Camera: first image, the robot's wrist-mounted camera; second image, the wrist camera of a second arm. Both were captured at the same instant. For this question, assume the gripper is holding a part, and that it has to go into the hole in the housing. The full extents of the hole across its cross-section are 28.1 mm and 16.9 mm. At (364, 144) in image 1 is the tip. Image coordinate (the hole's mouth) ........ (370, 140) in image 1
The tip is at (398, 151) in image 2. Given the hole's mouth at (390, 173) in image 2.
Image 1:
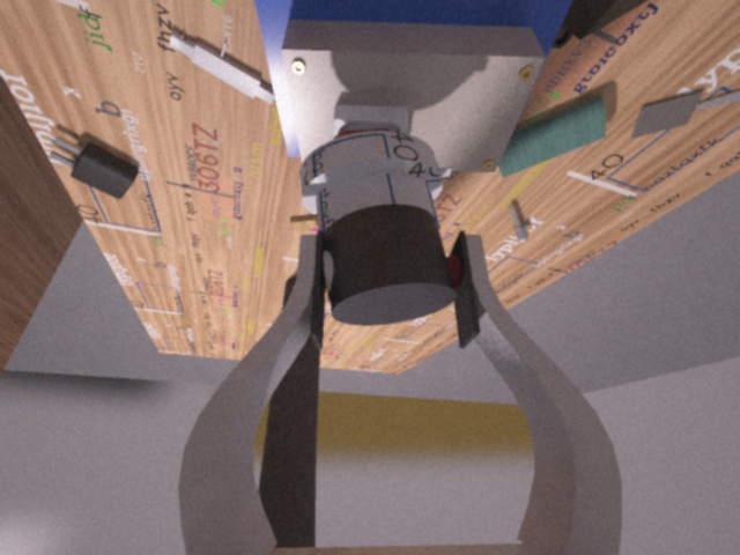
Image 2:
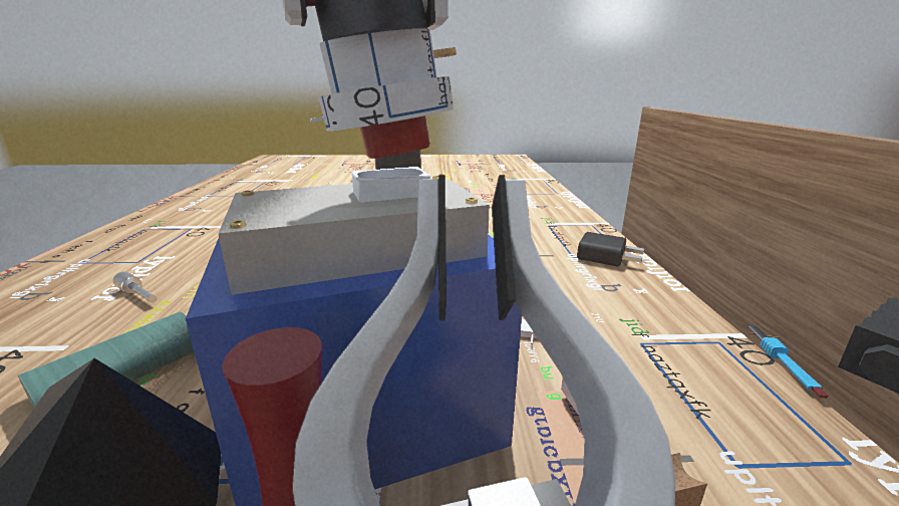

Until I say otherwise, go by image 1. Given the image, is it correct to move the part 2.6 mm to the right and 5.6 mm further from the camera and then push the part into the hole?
Not yet. Tilt the part's tail end 8 degrees to the left and 5 degrees nearer to the camera, pivoting on its tip. Then make that move, and slide it straight in.

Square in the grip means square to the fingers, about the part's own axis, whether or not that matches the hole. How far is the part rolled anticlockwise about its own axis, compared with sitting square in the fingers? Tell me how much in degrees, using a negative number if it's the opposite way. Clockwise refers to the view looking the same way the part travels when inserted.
0
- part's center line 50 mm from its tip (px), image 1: (383, 250)
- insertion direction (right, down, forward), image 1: [-0.01, -0.87, 0.49]
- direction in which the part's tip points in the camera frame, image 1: [-0.14, -0.90, 0.42]
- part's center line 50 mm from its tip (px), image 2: (372, 17)
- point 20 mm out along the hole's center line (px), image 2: (388, 125)
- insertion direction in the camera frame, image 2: [0.00, 0.93, 0.37]
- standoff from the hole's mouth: 9.8 mm
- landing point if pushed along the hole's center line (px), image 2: (399, 175)
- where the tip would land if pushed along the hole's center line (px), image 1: (364, 128)
